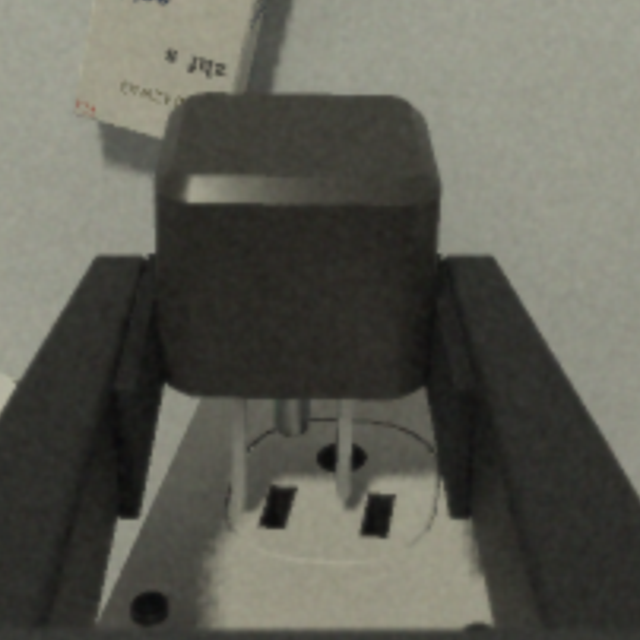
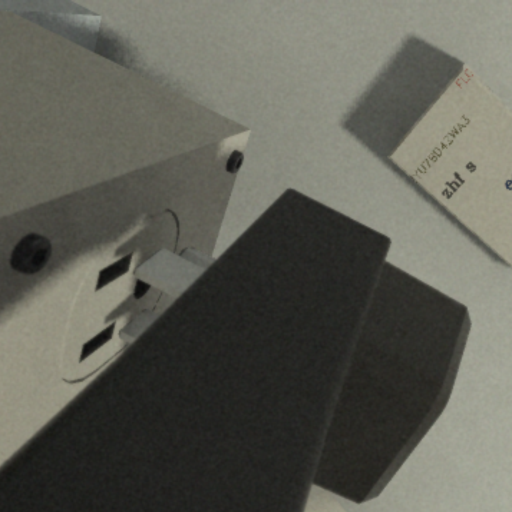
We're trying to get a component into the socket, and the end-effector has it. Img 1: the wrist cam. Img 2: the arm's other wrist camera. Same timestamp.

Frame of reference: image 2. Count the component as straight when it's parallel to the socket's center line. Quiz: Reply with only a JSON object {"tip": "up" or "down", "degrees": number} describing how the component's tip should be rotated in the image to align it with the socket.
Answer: {"tip": "down", "degrees": 4.9}

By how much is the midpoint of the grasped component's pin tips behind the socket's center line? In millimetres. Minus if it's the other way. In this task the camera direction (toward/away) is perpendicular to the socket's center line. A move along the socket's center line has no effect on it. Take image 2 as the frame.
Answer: -3

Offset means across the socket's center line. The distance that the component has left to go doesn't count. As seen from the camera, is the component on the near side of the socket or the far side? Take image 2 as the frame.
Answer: near

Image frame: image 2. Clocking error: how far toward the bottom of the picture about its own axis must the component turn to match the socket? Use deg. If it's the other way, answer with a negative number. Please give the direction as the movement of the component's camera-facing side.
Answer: -11.2

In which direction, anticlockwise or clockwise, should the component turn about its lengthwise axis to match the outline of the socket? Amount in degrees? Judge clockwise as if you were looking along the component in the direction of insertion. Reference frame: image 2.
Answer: clockwise, 11.2 deg

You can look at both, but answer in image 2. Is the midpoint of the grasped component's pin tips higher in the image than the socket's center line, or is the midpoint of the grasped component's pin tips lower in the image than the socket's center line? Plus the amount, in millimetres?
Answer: higher, 5 mm

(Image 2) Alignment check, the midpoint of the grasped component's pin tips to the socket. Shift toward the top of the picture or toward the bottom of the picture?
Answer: down

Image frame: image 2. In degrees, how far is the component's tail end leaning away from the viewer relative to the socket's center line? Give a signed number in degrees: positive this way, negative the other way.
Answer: 0.9
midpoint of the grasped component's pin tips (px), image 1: [291, 457]
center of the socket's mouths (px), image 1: [334, 485]
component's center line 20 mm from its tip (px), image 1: [294, 323]
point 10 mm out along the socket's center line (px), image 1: [330, 418]
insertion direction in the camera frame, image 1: [0.06, 0.95, 0.29]
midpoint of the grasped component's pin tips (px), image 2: [159, 275]
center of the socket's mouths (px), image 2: [125, 293]
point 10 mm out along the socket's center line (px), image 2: [192, 320]
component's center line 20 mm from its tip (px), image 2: [283, 337]
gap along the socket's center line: 4 mm
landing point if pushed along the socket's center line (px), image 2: [133, 264]
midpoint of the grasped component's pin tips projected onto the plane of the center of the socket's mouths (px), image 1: [292, 482]

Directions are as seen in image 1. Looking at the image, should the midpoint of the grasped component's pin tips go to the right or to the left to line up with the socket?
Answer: right

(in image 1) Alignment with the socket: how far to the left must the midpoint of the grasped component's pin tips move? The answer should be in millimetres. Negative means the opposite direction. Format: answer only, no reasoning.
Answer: -5

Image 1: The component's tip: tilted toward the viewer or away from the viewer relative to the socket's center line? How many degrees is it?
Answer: away, 2.8 deg
